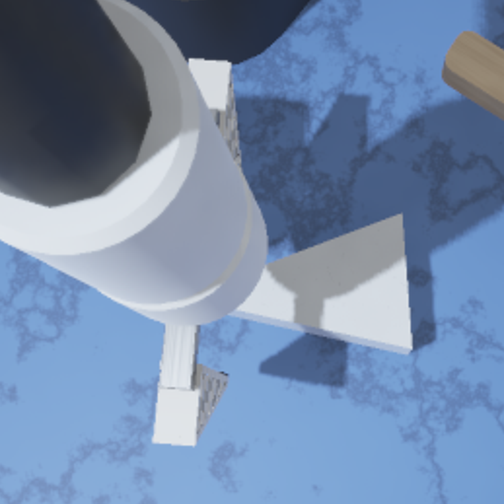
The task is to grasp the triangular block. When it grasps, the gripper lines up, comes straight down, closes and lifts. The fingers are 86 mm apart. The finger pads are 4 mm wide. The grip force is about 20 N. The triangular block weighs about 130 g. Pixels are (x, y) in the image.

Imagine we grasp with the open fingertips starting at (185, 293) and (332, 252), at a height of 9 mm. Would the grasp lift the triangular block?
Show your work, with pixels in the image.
Way in: a finger hits the triangular block at (332, 239).
Answer: No.
